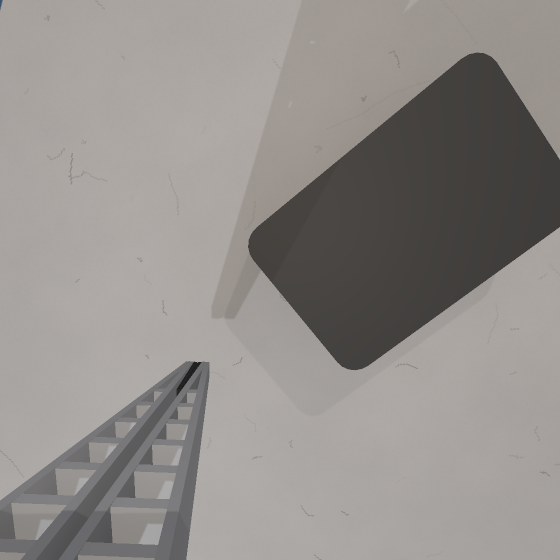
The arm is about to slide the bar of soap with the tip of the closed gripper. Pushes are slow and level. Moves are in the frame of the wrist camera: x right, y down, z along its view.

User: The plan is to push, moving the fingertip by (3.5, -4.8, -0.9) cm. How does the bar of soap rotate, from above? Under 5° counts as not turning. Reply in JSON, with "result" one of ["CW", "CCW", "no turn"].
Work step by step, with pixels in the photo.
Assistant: The push goes from (198, 367) to (291, 237).
In the photo, it goes mostly up.
The center of mass is at (397, 223).
The push's line passes left of the center of mass.
Pushing up, left of the center of mass, turns it clockwise.
Answer: {"result": "CW"}

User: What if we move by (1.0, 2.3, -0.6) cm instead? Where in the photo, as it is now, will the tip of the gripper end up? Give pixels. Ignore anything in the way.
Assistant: (220, 437)

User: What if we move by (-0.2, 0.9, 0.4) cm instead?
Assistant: (194, 389)

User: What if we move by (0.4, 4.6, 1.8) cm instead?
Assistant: (216, 464)

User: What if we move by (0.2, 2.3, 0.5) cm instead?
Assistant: (207, 422)
